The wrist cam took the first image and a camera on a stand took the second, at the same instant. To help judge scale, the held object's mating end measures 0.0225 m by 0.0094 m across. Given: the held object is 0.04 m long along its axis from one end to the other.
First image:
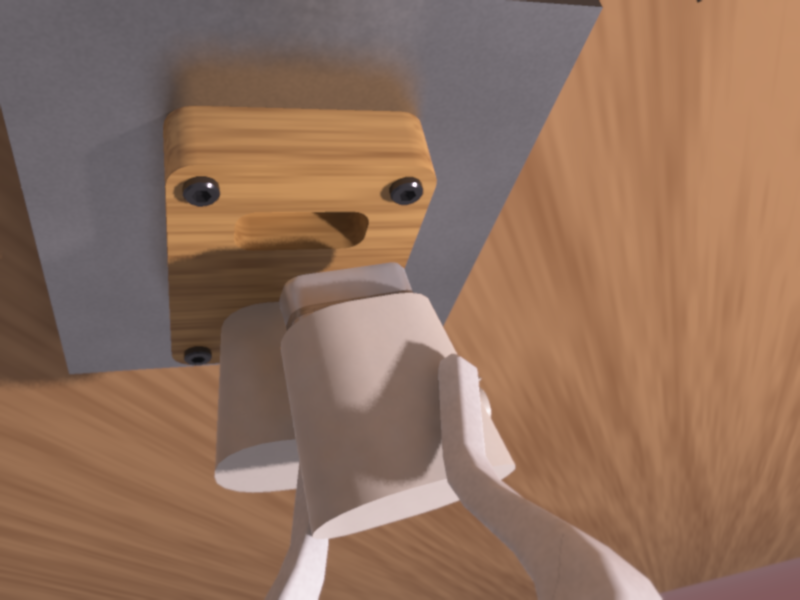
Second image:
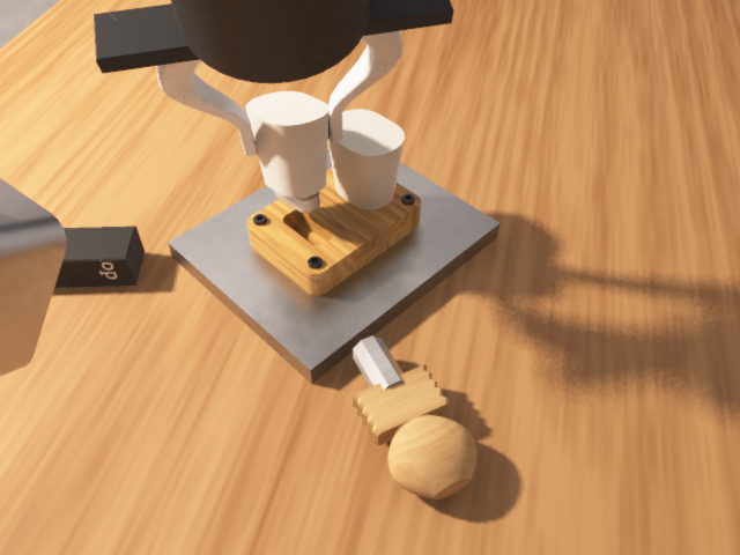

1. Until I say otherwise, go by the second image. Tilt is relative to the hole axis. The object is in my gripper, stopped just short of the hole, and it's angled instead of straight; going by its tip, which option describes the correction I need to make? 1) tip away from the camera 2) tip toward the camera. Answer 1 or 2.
1
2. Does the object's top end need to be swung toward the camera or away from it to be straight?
The top end needs to be swung toward the camera.
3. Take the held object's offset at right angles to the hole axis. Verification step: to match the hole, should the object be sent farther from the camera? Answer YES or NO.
NO
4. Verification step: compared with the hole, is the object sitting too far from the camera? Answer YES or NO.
YES
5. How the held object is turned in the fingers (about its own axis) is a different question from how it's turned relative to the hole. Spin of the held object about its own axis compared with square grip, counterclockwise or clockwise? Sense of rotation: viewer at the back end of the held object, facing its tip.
counterclockwise
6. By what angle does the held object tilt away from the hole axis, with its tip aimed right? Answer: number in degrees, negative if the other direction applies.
1
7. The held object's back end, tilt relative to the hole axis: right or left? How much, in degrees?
left, 1 degree
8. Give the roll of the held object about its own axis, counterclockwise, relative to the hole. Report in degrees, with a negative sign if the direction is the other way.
-4
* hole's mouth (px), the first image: (302, 231)
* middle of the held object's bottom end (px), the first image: (341, 281)
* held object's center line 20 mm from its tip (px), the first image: (376, 385)
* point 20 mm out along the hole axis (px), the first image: (317, 325)
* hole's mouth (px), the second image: (307, 227)
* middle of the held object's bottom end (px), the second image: (297, 200)
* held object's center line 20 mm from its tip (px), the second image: (292, 156)
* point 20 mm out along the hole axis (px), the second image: (304, 190)
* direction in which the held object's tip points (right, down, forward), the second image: [0.03, 0.80, 0.59]
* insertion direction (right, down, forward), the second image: [-0.01, 0.68, 0.73]
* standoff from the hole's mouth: 11.2 mm
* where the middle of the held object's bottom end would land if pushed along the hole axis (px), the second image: (299, 220)
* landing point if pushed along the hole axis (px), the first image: (331, 231)
